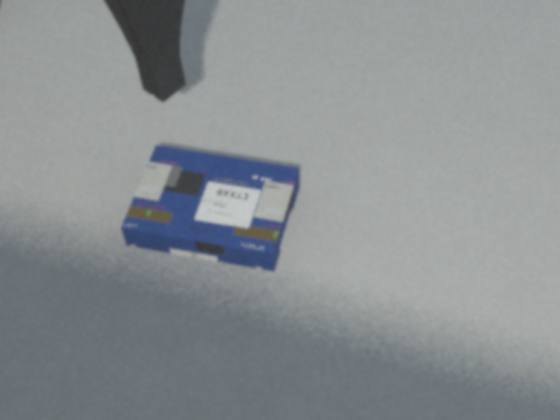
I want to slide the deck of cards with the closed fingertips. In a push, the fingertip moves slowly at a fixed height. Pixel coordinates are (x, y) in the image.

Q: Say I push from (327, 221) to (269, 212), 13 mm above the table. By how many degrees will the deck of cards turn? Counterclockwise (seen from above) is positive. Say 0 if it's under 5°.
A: 0
